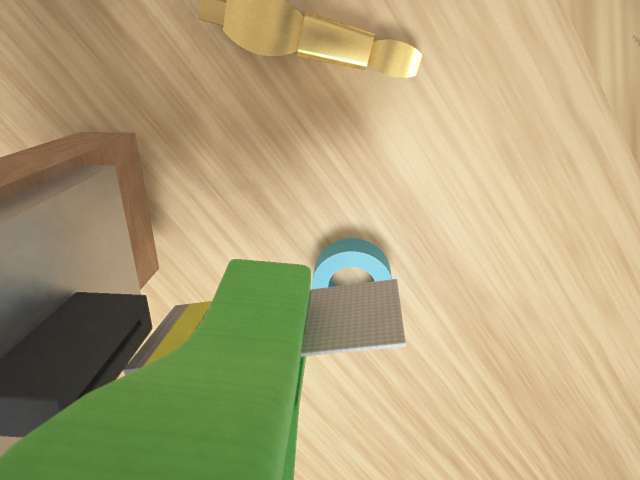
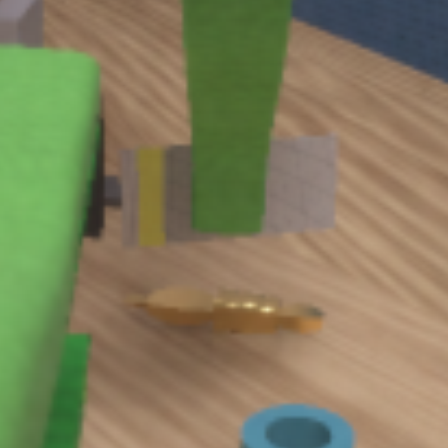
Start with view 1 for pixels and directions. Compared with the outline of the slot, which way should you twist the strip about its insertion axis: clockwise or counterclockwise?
Twist it counterclockwise.
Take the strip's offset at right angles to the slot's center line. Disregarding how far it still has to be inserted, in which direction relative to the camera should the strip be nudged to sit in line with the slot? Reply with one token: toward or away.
toward
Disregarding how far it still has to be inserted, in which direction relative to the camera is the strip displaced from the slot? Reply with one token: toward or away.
away
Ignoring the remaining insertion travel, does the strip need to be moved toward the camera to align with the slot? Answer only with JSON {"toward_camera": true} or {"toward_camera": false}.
{"toward_camera": true}
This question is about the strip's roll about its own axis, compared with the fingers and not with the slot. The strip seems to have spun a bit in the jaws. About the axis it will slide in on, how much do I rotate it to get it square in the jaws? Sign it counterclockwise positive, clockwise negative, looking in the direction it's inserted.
11.5°
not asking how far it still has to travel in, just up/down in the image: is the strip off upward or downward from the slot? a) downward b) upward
b
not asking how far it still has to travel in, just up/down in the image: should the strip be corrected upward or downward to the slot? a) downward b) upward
a
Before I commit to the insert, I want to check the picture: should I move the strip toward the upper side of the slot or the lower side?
Move it toward the lower side in the picture.
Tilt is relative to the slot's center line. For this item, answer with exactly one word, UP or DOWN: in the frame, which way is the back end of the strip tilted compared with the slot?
UP
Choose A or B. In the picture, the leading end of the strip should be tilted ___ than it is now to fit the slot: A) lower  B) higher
B
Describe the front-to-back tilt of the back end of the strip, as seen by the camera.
Leaning toward the camera
